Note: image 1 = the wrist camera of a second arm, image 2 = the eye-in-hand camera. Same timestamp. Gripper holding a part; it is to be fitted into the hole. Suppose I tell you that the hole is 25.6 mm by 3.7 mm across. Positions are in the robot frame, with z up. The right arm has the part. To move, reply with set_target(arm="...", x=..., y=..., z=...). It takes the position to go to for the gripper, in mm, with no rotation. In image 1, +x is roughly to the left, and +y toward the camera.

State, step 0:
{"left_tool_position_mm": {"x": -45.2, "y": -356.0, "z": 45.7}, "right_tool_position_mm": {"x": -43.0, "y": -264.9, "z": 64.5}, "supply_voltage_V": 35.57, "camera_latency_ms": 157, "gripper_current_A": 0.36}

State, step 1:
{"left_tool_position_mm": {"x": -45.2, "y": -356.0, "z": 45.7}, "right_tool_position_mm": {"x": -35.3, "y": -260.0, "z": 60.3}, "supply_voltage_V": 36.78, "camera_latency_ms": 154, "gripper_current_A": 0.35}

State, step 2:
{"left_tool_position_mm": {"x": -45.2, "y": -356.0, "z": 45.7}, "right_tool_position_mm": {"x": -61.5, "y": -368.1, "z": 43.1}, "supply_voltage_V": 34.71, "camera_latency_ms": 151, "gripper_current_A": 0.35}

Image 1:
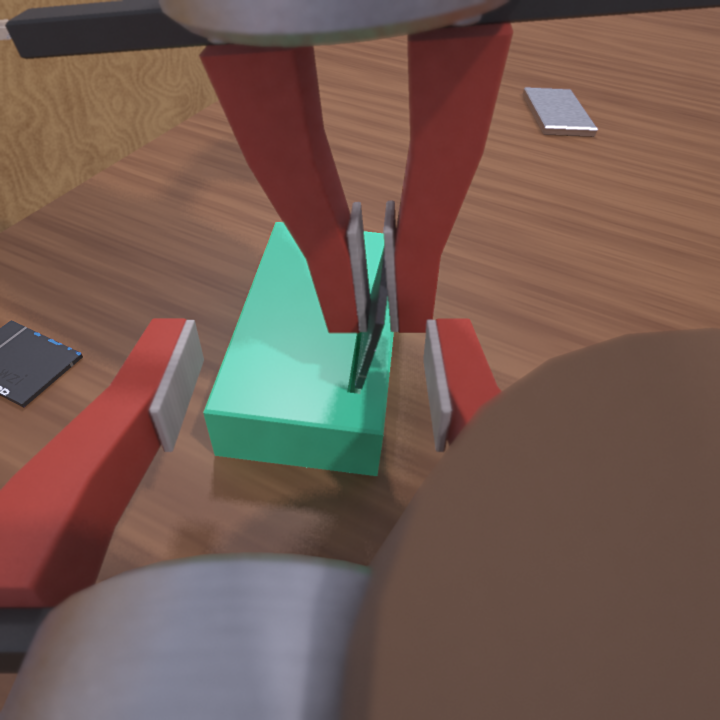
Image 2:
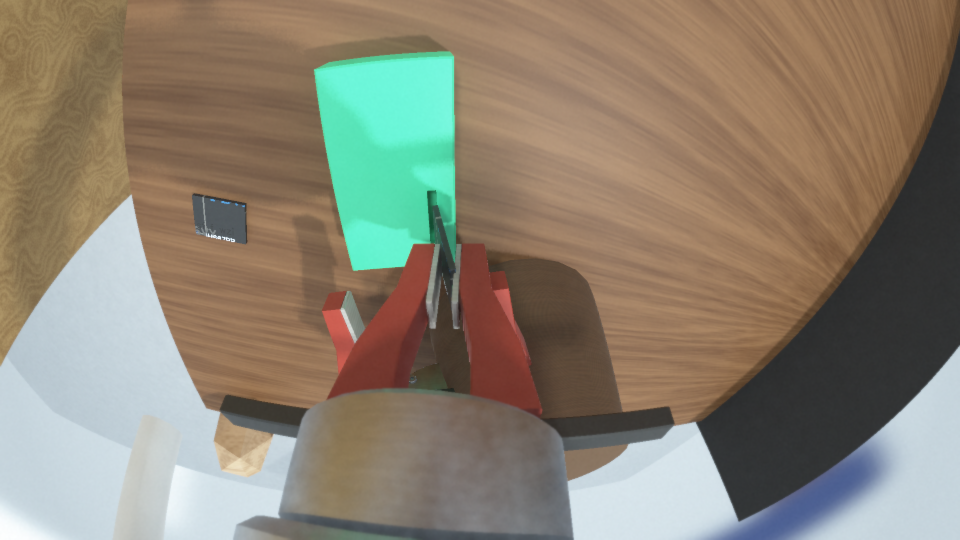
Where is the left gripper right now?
{"x": -45.2, "y": -356.0, "z": 45.7}

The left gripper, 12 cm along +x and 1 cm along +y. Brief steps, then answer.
Now at {"x": -45.2, "y": -356.0, "z": 45.7}
Move by {"x": 120.0, "y": 10.0, "z": 0.0}
x: -45.2 + 120.0 = 74.8
y: -356.0 + 10.0 = -346.0
z: 45.7 + 0.0 = 45.7
So: set_target(arm="left", x=74.8, y=-346.0, z=45.7)

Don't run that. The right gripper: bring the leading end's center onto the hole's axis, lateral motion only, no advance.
set_target(arm="right", x=-60.5, y=-369.7, z=43.1)
